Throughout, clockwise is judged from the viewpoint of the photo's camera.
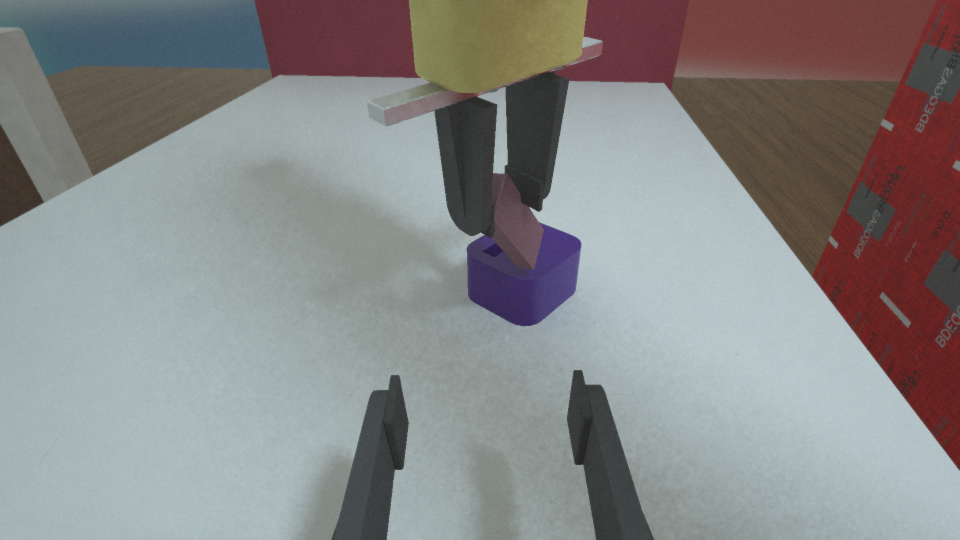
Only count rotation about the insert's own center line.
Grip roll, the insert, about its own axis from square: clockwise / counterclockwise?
counterclockwise
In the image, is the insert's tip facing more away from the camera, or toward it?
away
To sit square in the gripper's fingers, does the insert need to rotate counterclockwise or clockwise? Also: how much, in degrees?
clockwise, 27°
